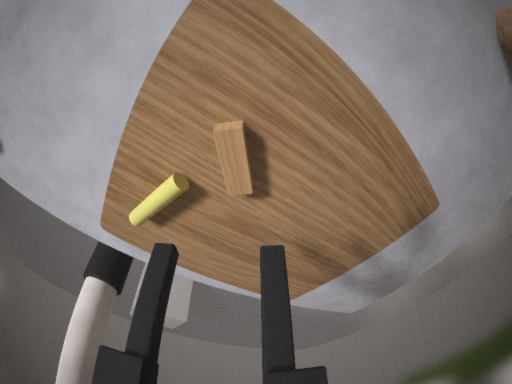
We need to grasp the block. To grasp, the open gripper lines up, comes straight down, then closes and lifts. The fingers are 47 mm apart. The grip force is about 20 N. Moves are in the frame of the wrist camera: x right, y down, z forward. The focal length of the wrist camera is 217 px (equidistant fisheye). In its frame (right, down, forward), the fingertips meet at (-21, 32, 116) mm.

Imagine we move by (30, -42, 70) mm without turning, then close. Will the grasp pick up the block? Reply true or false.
false

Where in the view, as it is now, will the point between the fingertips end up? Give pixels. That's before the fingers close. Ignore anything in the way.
(266, 180)

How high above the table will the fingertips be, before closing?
7 mm

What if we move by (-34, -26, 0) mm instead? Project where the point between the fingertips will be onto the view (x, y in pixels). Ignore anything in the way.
(158, 203)

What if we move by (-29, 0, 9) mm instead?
(173, 244)

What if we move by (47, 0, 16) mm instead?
(296, 243)

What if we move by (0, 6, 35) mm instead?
(226, 245)
